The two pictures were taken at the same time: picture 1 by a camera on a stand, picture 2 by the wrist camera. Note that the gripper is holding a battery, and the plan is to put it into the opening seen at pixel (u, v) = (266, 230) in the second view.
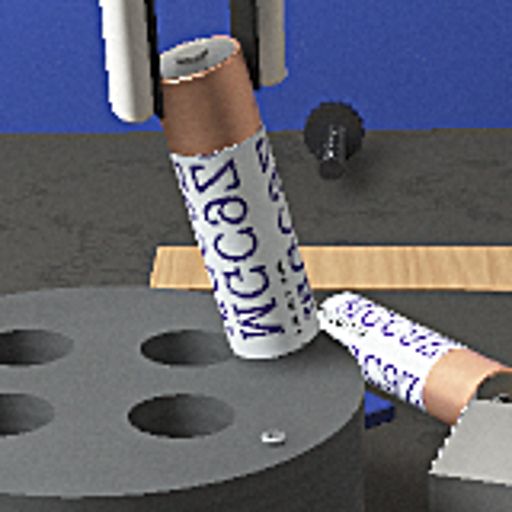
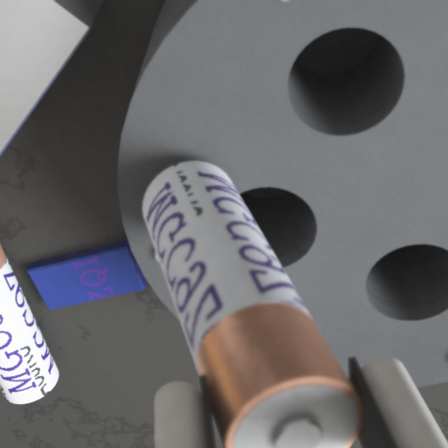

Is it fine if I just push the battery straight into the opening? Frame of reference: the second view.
Not yet. Swing the battery's back end 17° left and 3° away from the camera, pivoting on its tip. Move the battery 17.7 mm right and 9.0 mm away from the camera. Then push it straight in.
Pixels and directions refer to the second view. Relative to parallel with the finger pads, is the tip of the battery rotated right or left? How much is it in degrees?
left, 9°
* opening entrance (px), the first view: (190, 348)
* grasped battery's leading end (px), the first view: (275, 334)
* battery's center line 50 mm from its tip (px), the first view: (217, 141)
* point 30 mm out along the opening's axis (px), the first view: (188, 224)
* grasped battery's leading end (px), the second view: (188, 203)
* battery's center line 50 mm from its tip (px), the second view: (255, 346)
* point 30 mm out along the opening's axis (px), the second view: (268, 313)
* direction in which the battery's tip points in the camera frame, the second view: [-0.20, -0.53, 0.82]
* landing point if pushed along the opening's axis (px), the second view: (190, 193)
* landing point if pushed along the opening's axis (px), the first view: (275, 352)
